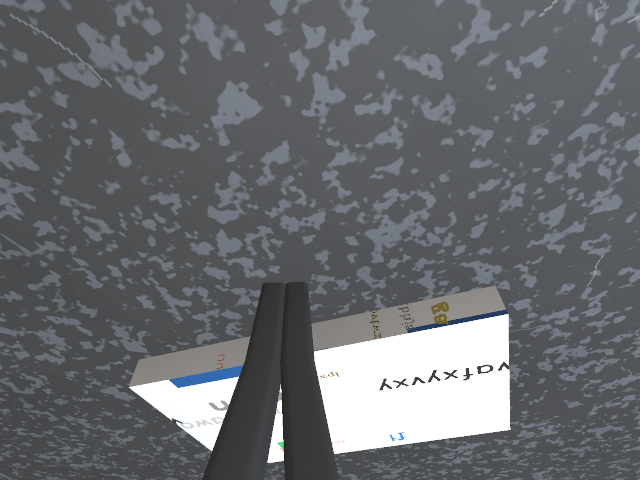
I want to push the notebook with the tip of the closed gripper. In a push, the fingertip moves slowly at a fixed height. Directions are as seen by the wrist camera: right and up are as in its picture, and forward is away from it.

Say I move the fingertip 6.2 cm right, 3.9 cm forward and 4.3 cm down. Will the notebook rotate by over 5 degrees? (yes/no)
yes
